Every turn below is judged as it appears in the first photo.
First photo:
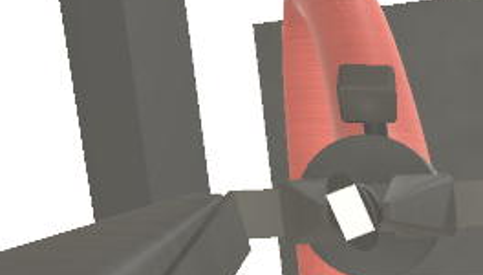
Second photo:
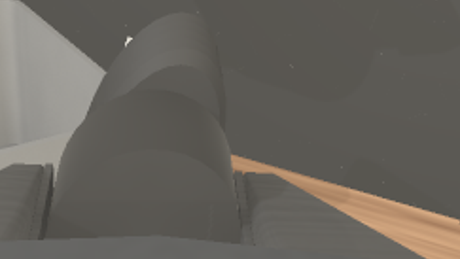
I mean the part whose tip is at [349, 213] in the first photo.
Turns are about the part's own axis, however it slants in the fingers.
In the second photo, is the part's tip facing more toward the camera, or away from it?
Away
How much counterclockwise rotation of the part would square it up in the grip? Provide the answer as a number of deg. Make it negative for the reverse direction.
-18
